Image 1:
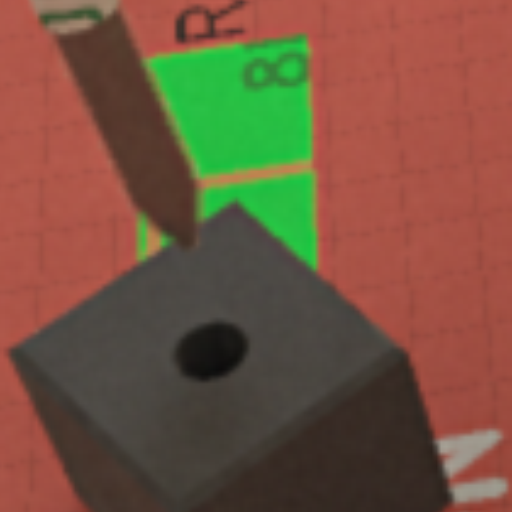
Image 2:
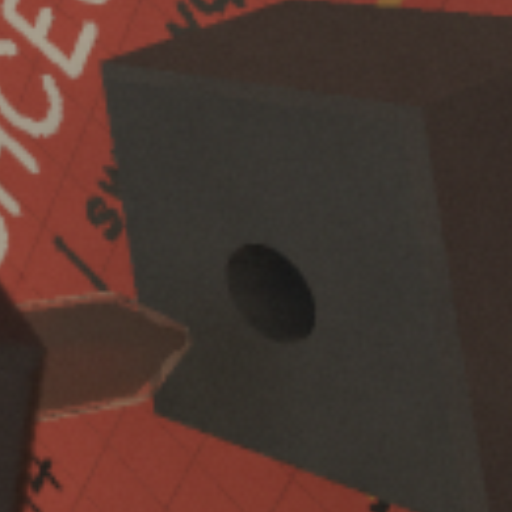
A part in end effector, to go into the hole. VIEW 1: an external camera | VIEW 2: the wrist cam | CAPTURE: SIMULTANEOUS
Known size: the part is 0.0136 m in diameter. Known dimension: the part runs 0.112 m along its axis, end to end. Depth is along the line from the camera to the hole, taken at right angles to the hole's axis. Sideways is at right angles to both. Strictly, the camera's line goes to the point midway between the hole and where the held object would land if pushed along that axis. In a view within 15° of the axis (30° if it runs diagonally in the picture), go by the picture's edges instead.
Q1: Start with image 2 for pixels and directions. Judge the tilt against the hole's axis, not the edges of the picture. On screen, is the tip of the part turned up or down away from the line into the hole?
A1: down

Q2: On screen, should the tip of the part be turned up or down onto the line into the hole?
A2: up

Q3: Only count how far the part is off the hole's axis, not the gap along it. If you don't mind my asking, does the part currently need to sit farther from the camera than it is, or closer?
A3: farther

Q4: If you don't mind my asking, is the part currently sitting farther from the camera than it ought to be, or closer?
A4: closer
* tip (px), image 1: (190, 247)
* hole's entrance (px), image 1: (211, 350)
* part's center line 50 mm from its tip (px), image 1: (92, 35)
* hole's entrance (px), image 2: (269, 293)
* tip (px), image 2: (180, 337)
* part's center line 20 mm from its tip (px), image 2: (77, 353)
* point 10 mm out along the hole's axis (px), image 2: (225, 314)
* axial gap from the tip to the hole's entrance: 25.0 mm
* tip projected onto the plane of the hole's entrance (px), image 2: (294, 282)
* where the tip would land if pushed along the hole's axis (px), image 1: (222, 329)
